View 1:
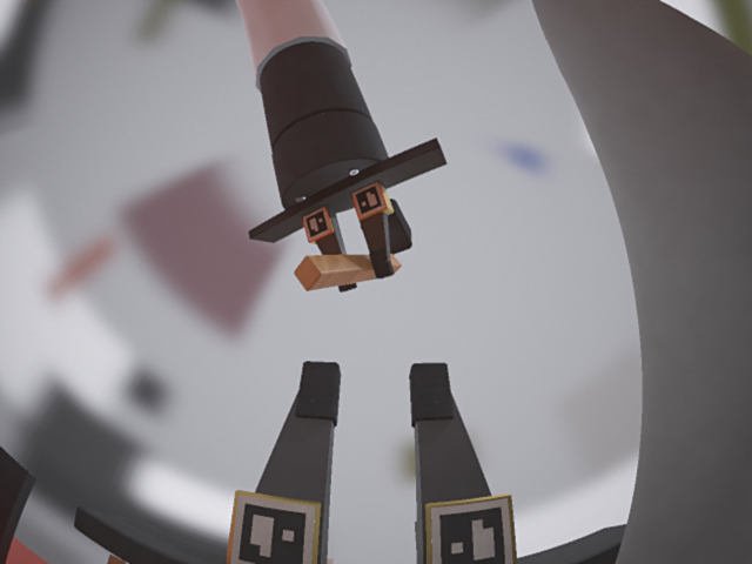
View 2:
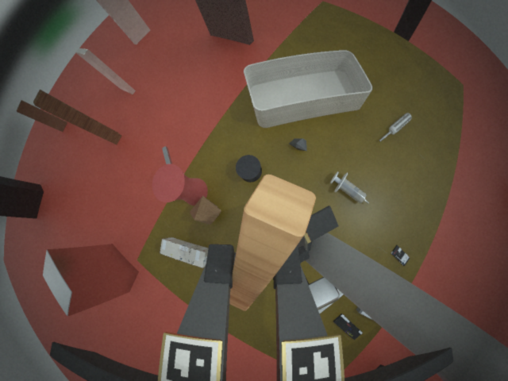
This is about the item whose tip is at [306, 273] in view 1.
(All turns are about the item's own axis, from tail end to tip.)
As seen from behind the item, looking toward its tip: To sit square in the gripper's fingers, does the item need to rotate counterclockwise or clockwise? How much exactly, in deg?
23.6 deg counterclockwise
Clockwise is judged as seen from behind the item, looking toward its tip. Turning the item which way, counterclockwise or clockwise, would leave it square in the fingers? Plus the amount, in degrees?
23.6 deg counterclockwise
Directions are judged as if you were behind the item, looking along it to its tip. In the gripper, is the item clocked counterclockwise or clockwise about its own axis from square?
Clockwise
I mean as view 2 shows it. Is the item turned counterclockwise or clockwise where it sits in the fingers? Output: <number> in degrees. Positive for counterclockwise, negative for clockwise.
-23.6
